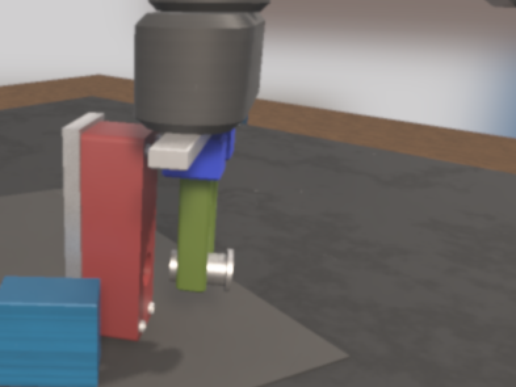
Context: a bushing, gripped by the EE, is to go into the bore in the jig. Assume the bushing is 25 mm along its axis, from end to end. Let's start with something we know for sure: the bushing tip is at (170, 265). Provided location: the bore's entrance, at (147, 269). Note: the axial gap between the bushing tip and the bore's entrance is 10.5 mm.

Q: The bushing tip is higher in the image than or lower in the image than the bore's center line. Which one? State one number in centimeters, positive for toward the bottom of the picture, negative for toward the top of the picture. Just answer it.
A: -0.3
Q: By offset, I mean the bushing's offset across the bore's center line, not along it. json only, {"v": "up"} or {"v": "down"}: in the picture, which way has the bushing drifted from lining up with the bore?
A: {"v": "up"}
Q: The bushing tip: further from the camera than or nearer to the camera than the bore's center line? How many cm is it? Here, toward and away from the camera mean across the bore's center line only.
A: Can't tell exactly from this view: probably between 1.2 cm nearer and 0.0 cm. A closer look or another angle would help.
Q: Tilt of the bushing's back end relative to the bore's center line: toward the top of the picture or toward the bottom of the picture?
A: Up
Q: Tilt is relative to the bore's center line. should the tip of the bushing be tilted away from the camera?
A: yes
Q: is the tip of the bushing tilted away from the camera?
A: no
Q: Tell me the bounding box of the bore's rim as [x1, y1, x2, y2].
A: [143, 252, 151, 286]
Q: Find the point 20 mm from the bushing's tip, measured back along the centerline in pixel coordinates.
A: (219, 269)
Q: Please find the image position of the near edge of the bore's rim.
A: (143, 268)
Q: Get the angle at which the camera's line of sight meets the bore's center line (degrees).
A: 79 degrees
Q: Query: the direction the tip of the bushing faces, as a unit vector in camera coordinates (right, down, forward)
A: [-0.99, -0.08, 0.08]
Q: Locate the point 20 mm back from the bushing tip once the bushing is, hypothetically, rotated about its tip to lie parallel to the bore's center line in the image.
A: (218, 271)
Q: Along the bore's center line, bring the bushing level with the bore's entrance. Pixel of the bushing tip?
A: (145, 262)
